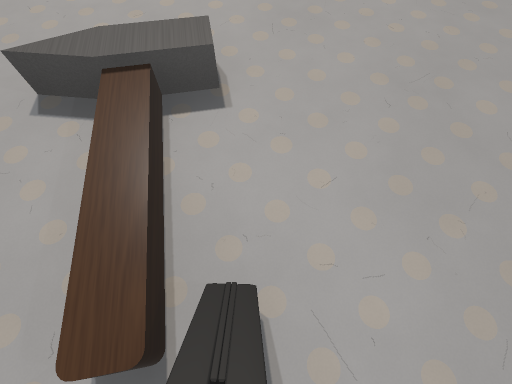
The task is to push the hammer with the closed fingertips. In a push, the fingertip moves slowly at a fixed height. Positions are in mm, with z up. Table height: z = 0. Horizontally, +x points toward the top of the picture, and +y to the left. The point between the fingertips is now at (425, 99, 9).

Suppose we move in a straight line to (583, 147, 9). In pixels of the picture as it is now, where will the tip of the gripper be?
(171, 48)

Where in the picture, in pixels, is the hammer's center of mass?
(138, 68)

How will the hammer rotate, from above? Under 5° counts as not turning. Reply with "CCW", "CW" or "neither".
CCW
